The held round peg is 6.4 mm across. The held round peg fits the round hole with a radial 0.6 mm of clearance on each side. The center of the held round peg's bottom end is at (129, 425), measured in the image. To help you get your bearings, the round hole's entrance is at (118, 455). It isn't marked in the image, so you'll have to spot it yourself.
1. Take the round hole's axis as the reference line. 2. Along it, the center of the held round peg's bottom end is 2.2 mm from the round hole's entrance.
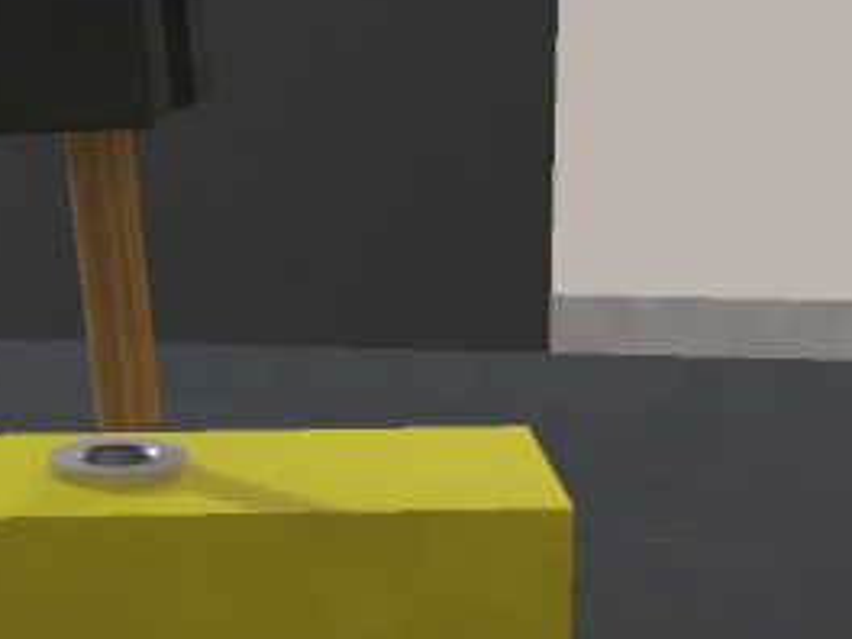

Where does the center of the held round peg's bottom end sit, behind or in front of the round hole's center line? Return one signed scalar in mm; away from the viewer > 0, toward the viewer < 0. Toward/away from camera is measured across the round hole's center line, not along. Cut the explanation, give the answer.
3
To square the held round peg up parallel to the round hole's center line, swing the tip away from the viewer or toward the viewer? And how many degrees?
Toward, 1°
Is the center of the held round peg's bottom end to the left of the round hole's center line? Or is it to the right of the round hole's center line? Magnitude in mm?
Right, 1 mm
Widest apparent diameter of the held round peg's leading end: 54 px
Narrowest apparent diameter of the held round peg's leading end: 14 px
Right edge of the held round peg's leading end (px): (156, 422)
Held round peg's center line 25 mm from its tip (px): (102, 178)
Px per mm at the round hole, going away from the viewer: 2.6
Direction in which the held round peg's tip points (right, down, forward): [0.10, 0.96, 0.27]
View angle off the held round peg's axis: 75°
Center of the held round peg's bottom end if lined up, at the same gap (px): (117, 433)
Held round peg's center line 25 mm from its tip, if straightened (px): (126, 176)
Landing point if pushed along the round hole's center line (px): (129, 446)
